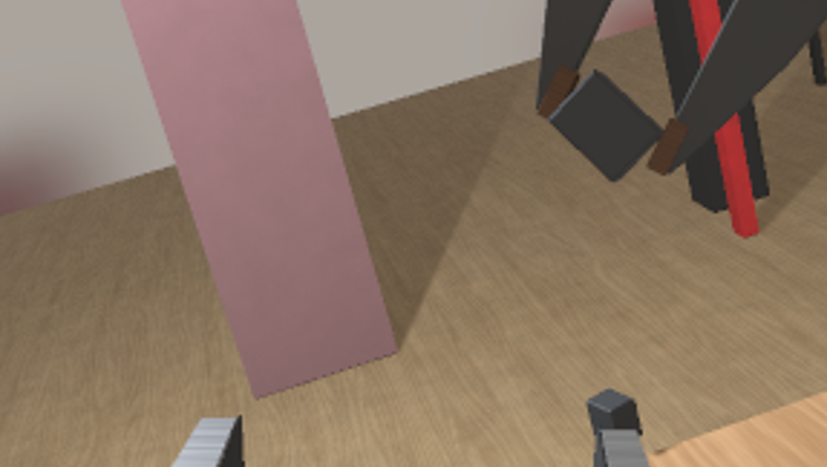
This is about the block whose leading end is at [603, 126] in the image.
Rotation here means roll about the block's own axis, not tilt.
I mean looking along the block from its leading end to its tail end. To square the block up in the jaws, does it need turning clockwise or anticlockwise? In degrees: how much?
17° anticlockwise
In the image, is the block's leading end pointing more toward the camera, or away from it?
toward
